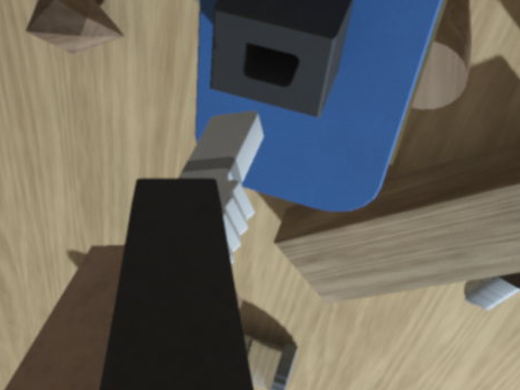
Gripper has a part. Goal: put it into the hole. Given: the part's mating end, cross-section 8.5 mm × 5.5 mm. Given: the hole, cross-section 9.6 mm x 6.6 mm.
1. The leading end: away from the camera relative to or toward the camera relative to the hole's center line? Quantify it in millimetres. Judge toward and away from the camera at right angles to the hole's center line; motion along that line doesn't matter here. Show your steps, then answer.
Leading end at (239, 126), hole at (268, 65)
Gap along the axis ≈ 6.5 mm
Pushed straight in, it lands at (252, 101)
Its miss has a component of 38.6 px away from the camera
Scale that way ≈ 4.79 px/mm
Offset = 38.6 / 4.79 = 8.1 mm
Final answer: 8.1 mm away
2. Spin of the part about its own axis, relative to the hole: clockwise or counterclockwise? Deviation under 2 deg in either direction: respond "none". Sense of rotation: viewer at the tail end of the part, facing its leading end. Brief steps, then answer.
Across its leading end, its midline runs from (217, 129) to (263, 123)
Matched to the hole, that would run from (215, 119) to (264, 133)
So it's rolled about 27° counterclockwise
Final answer: Counterclockwise
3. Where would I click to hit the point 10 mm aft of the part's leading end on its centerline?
(218, 167)
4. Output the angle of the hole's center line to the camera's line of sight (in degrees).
40
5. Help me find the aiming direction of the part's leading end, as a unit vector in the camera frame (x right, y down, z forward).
[0.35, -0.70, 0.62]
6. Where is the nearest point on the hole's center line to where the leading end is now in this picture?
(255, 91)
